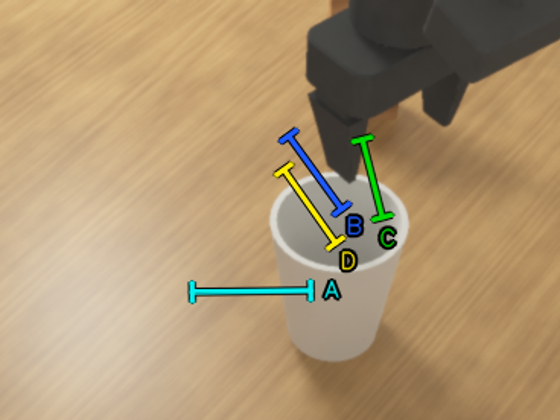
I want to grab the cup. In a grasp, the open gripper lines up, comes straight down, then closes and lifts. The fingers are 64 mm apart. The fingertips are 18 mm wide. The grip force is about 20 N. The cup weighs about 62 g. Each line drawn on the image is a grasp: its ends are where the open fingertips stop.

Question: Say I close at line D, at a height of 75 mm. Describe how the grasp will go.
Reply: It's held firmly, and lifts cleanly.
